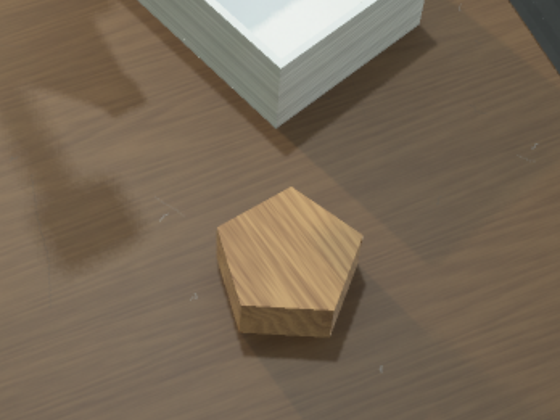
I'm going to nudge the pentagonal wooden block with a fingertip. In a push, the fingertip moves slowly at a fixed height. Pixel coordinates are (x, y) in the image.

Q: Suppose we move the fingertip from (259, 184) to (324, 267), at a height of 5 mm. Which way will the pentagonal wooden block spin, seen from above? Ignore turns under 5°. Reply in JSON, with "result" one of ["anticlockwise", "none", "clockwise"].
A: {"result": "clockwise"}
